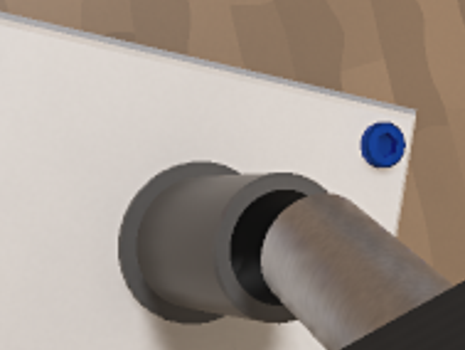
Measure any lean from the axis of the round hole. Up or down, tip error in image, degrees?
Up 19°
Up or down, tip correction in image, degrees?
Down 19°
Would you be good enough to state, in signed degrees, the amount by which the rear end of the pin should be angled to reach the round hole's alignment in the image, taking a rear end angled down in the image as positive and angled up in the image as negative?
-19°
